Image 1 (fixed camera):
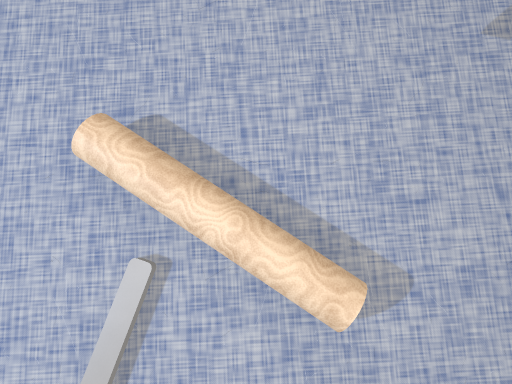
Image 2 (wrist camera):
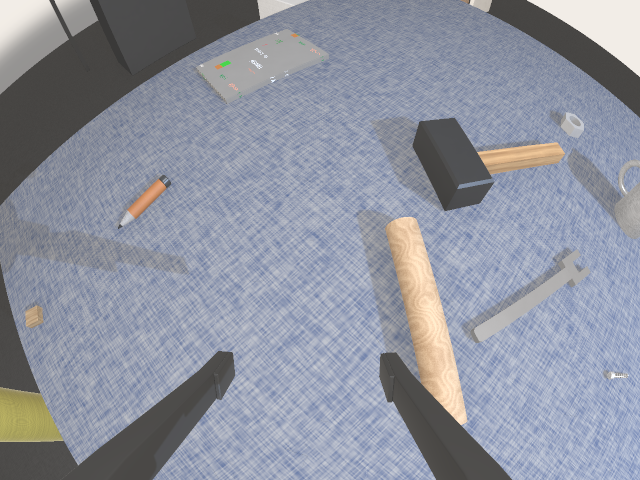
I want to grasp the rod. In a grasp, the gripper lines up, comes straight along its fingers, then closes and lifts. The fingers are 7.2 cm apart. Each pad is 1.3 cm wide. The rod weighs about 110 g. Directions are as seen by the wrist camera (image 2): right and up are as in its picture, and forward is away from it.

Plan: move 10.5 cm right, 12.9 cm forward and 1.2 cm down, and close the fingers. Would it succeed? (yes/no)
yes

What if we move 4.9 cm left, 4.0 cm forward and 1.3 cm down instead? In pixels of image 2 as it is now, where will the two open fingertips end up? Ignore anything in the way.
[179, 354] and [287, 361]

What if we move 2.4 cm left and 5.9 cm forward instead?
[222, 330] and [328, 332]

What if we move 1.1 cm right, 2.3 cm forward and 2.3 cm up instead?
[262, 310] and [394, 309]

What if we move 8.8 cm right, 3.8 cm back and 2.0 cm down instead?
[430, 437] and [563, 408]

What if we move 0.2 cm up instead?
[234, 360] and [379, 361]

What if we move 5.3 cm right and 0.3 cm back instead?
[340, 369] and [478, 359]
